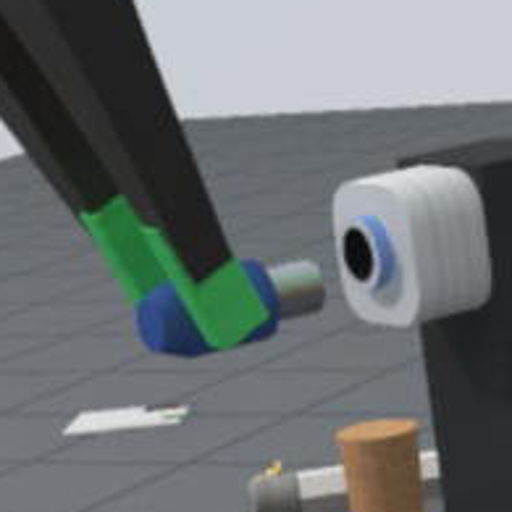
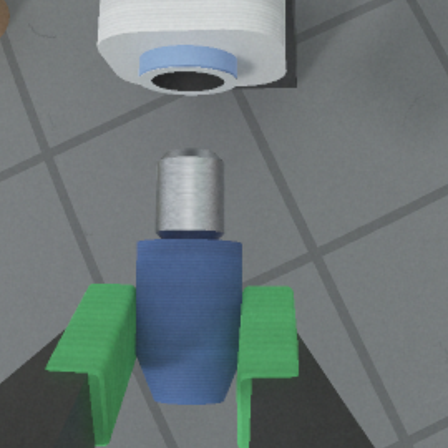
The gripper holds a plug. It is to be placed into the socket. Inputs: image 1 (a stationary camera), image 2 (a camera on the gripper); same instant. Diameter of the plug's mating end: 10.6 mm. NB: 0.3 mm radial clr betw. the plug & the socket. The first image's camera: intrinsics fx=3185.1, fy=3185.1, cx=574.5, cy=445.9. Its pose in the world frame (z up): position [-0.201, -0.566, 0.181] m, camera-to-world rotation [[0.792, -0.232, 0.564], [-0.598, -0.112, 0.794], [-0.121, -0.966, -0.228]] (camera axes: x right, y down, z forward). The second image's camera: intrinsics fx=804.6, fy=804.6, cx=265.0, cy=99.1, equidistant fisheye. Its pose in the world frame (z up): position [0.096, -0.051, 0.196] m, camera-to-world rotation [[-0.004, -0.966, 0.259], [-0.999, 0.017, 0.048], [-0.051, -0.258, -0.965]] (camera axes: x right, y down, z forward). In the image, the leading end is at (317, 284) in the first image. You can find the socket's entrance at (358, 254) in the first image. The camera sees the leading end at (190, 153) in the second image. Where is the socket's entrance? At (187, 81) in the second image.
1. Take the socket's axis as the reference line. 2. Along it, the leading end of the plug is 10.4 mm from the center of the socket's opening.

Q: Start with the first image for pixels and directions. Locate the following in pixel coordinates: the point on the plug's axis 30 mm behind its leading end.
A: (186, 316)
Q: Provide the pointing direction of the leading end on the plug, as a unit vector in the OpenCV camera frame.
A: [0.79, -0.23, 0.56]
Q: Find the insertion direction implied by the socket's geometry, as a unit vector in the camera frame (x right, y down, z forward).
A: [0.79, -0.23, 0.56]
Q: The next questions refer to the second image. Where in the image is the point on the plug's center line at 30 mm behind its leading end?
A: (189, 348)
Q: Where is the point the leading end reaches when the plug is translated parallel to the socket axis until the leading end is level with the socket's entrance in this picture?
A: (192, 88)
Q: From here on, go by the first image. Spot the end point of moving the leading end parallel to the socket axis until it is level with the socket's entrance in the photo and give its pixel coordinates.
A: (361, 274)
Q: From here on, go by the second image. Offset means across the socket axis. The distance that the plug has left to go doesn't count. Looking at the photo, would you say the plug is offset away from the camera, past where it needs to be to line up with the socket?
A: Yes
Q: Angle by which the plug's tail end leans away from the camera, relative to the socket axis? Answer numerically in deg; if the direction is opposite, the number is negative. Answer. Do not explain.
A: 0
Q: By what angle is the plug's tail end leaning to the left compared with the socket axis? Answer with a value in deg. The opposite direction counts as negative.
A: 0
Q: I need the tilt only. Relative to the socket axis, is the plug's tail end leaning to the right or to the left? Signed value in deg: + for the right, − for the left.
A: 0
